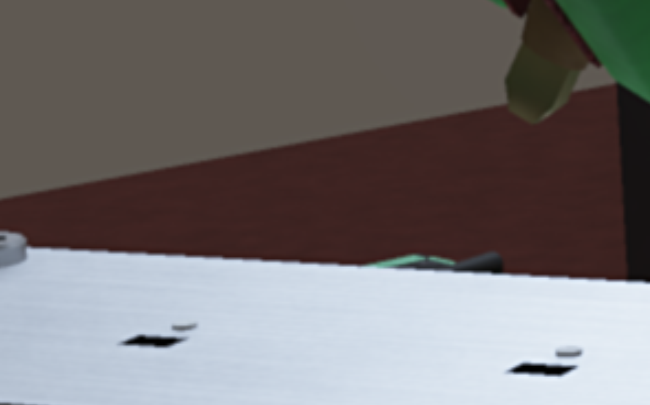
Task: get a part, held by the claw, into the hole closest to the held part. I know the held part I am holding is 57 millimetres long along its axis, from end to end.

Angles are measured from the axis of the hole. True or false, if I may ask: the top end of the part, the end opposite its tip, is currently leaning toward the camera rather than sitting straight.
True
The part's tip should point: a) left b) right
b
